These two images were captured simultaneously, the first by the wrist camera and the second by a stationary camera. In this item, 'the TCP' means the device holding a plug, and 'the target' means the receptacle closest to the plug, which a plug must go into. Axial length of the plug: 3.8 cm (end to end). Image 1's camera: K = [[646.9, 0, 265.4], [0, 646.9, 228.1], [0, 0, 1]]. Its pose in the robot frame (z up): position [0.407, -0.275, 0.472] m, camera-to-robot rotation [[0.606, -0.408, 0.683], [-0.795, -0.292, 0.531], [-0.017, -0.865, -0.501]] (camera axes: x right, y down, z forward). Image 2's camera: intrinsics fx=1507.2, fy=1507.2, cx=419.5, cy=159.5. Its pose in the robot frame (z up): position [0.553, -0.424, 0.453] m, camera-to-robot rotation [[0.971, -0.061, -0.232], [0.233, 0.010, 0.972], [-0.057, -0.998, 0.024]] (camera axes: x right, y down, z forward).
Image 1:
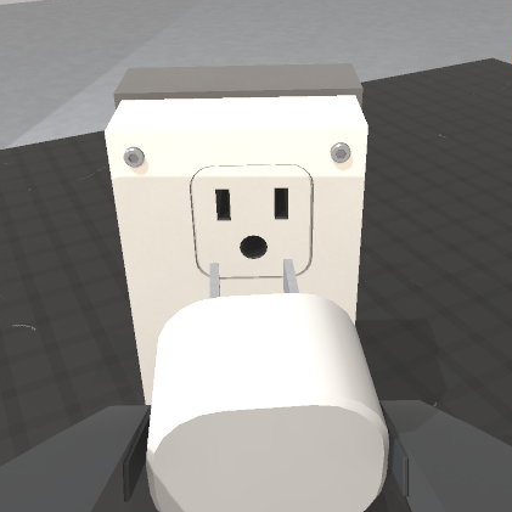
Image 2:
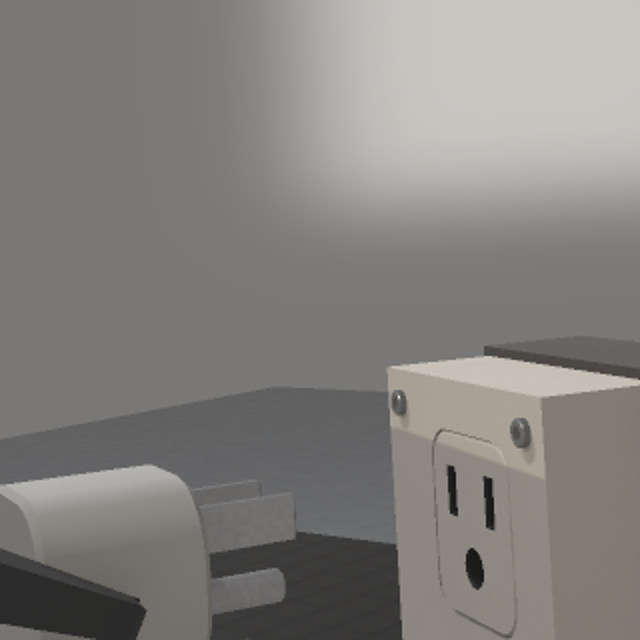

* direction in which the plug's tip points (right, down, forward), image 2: [0.88, -0.04, 0.47]
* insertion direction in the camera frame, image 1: [-0.01, -0.50, 0.87]
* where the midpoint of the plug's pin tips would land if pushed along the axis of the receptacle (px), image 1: (252, 214)
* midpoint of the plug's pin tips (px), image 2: (278, 543)
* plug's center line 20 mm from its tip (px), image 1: (259, 376)
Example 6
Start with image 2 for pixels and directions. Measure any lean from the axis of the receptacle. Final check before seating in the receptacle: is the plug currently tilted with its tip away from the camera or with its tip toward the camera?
It is tilted with its tip 3.6° away from the camera.
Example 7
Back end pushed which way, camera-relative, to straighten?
Away from the camera.
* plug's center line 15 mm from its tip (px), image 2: (180, 560)
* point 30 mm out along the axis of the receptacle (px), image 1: (252, 306)
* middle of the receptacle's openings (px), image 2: (472, 530)
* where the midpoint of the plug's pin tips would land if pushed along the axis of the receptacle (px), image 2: (471, 513)
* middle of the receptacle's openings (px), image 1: (252, 224)
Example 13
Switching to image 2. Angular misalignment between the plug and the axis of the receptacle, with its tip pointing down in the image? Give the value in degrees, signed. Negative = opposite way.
-0.8
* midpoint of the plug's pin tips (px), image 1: (252, 298)
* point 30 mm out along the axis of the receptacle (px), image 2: (287, 560)
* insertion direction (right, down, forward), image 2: [0.91, -0.04, 0.42]
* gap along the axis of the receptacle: 31.2 mm
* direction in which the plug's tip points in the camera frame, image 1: [-0.08, -0.50, 0.86]
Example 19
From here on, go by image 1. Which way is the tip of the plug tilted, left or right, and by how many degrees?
Left, 3.7 degrees
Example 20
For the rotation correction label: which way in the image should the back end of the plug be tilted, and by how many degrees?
Left, 3.7°
